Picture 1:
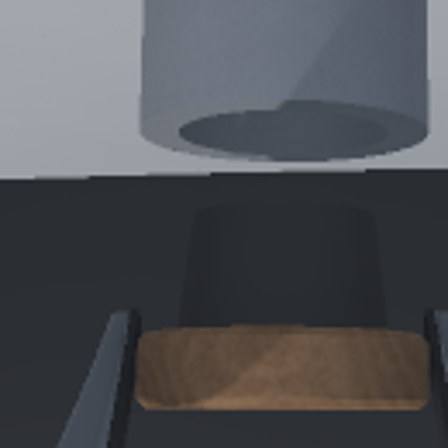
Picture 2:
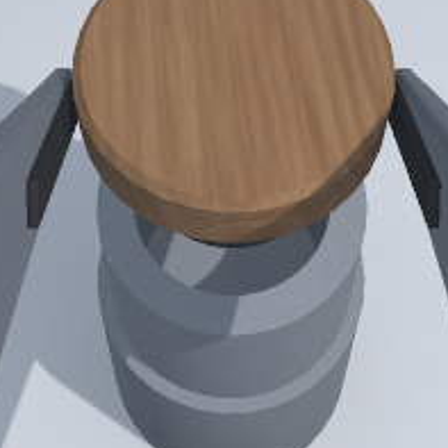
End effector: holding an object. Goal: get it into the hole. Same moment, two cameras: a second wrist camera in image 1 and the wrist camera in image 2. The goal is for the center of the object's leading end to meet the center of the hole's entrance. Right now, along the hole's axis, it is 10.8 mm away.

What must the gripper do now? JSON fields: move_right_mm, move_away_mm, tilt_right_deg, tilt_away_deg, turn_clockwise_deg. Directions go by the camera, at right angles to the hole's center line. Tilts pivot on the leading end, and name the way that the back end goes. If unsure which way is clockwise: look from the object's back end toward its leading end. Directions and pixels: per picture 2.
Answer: {"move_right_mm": 0.0, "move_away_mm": 0.3, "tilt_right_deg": 0, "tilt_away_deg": 0, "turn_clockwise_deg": 0}
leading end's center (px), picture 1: (283, 216)
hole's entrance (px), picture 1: (284, 134)
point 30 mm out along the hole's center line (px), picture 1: (282, 367)
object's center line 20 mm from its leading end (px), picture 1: (282, 374)
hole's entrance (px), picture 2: (231, 197)
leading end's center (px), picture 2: (232, 161)
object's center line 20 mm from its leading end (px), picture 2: (233, 76)
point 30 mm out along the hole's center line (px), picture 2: (233, 78)
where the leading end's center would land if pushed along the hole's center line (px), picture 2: (231, 199)
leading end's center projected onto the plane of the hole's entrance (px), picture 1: (284, 133)
